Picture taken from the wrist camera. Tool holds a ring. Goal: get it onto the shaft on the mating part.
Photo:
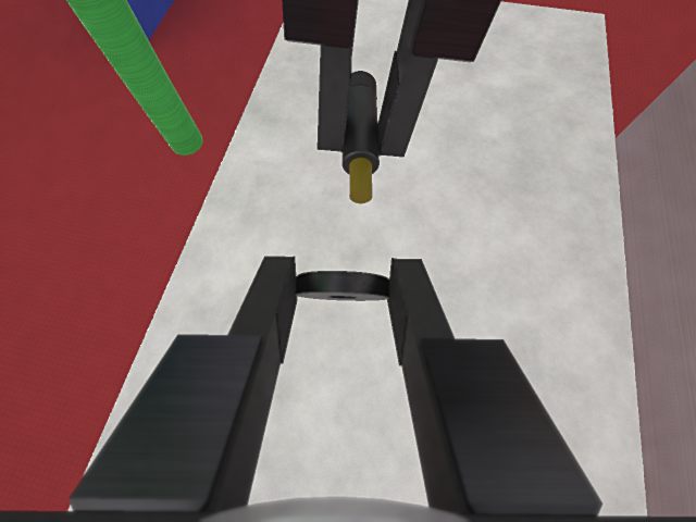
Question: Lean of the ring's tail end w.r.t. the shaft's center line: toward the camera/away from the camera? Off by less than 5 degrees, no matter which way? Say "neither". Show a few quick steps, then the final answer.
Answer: Leading end at (343,278)
10 mm back along its center line: (342,304)
If it were straight, that would be at (342,302)
The difference has a component of 2.5 px away from the camera
At about 0.91 px/mm, that's 2.5 / 0.91 = 2.7 mm
Its tail end leans asin(2.7 / 10) = 16° that way, so its leading end points toward the camera
So: Away

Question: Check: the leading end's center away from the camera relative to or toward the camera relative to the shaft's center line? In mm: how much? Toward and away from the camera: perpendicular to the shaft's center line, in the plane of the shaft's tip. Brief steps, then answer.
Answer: Leading end at (343,278), shaft at (360,196)
Gap along the axis ≈ 33.1 mm
Pushed straight on, it lands at (344,208)
Its miss has a component of 11.6 px away from the camera
Scale that way ≈ 1.44 px/mm
Offset = 11.6 / 1.44 = 8.1 mm
So: Away, 8.1 mm

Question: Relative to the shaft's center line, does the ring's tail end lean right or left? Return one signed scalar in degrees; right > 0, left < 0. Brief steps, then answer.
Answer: Leading end at (343,278)
10 mm back along its center line: (342,304)
If it were straight, that would be at (342,302)
The difference has a component of 0.7 px left
At about 2.64 px/mm, that's 0.7 / 2.64 = 0.3 mm
Its tail end leans asin(0.3 / 10) = 2° that way, so its leading end points right
So: -2
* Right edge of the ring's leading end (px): (389,279)
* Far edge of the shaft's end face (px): (360,203)
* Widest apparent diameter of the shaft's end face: 23 px
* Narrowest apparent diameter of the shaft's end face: 14 px
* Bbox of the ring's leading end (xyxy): [296, 270, 389, 283]
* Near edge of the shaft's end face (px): (361,189)
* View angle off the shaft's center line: 52 degrees
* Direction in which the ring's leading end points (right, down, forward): [0.03, -0.98, 0.19]
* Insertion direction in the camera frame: [0.01, -0.89, 0.45]
